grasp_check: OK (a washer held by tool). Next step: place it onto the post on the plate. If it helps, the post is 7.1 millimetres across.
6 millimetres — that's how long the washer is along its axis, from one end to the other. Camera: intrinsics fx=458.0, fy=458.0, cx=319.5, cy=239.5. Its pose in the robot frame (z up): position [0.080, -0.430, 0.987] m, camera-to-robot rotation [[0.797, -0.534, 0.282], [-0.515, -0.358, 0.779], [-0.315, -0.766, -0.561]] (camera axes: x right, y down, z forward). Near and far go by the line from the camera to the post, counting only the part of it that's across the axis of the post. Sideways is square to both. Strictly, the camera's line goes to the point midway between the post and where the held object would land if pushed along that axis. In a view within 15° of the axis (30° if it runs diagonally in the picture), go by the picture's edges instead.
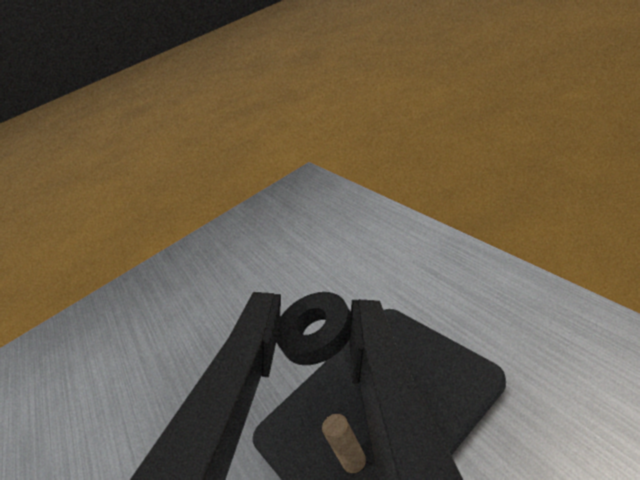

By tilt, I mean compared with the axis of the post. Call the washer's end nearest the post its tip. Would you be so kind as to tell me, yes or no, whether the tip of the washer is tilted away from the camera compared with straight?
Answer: No
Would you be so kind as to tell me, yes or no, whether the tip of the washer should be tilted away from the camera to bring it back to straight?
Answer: Yes
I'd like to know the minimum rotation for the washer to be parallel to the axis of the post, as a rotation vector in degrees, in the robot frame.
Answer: [3, 4, 0]
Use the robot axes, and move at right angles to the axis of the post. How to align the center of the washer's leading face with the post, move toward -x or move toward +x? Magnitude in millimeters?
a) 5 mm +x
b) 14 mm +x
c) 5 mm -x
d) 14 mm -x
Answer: d
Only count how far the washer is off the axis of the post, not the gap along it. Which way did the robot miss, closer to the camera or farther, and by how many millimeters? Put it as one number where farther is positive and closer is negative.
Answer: +31 mm
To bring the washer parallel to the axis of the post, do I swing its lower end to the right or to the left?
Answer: left
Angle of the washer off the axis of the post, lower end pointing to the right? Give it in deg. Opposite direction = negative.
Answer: 4.2
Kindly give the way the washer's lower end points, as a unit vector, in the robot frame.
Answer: [0.06, -0.05, -1.00]
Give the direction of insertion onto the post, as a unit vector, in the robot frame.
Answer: [0.00, 0.00, -1.00]
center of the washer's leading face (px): (317, 333)
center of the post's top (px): (334, 425)
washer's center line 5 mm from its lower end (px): (311, 323)
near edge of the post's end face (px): (338, 434)
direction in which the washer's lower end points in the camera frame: [0.39, 0.74, 0.54]
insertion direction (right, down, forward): [0.32, 0.77, 0.56]
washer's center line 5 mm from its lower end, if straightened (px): (312, 322)
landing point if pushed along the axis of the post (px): (320, 337)
